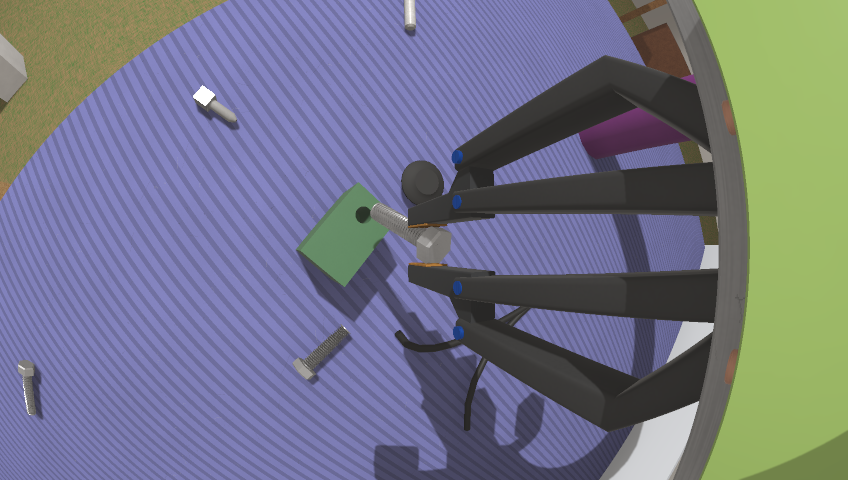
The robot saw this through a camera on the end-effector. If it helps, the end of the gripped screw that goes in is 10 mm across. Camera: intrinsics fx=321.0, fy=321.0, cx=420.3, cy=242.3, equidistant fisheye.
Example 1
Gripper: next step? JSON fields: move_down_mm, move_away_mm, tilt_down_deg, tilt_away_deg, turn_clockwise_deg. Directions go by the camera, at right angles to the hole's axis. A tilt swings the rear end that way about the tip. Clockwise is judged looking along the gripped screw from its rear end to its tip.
{"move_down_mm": -0.3, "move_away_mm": -1.0, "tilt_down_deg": -31, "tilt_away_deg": -13, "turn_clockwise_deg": 0}
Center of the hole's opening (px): (363, 215)
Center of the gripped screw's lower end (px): (377, 211)
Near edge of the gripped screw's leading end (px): (370, 214)
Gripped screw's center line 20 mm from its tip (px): (401, 225)
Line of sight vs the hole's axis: 17°
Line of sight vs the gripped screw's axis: 44°
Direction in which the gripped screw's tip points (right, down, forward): [-0.68, -0.42, 0.60]
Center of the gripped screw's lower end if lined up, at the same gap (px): (375, 211)
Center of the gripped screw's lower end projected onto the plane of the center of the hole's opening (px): (365, 215)
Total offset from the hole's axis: 1.0 mm
